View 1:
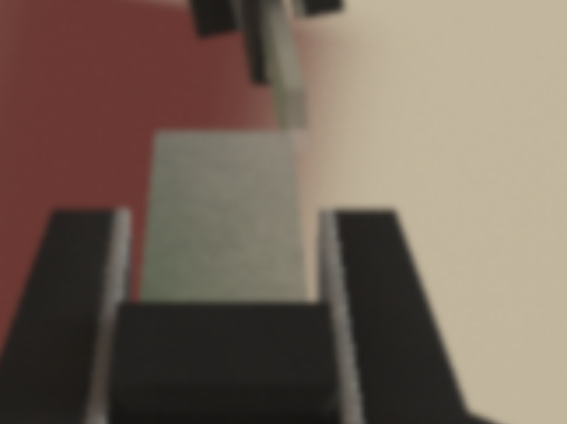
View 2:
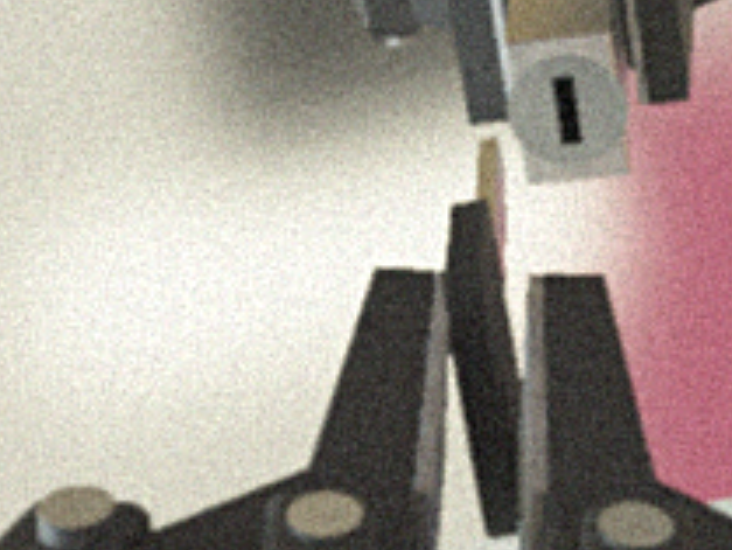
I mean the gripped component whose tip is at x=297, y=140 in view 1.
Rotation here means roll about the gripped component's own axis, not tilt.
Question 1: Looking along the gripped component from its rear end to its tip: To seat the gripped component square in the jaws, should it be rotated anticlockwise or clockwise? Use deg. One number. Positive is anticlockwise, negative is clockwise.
-11
